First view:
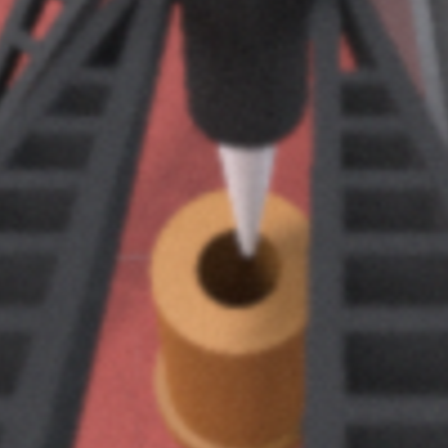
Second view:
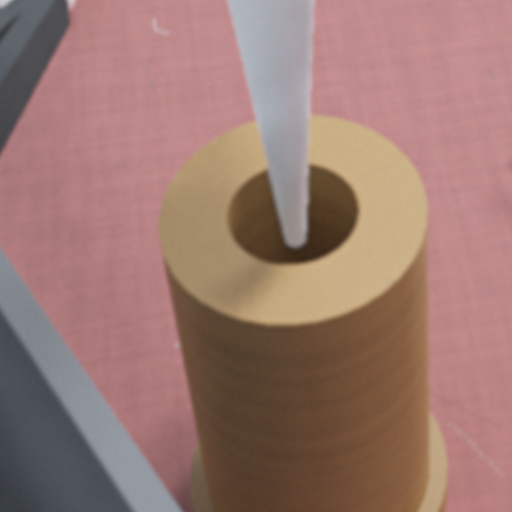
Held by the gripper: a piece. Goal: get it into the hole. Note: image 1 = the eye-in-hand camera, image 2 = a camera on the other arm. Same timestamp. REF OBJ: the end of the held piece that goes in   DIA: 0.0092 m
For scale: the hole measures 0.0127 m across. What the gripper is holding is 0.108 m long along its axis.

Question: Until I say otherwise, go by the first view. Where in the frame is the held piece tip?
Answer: (248, 248)
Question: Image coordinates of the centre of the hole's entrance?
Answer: (238, 268)
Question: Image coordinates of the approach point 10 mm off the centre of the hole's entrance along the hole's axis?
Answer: (238, 240)
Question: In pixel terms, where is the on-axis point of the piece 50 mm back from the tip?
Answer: (247, 78)
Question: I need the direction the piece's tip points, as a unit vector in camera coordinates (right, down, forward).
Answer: [-0.04, 0.57, 0.82]
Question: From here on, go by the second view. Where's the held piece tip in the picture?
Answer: (295, 238)
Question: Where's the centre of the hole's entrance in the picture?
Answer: (293, 212)
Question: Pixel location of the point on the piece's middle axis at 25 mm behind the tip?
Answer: (276, 48)
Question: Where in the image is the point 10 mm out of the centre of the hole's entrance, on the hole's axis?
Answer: (286, 142)
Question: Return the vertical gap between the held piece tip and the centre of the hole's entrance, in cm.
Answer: 0.01 cm
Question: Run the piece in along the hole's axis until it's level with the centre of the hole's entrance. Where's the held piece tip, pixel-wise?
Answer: (295, 239)
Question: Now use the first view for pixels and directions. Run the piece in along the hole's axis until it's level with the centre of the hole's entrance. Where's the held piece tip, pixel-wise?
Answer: (248, 249)
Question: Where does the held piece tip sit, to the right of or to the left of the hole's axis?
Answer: Right
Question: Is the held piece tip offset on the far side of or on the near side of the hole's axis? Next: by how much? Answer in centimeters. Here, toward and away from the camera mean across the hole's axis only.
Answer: Far side, 0.29 cm
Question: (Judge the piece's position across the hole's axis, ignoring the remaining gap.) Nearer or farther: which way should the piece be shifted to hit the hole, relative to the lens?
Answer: Nearer
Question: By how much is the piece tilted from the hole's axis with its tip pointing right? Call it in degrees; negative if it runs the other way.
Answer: 0
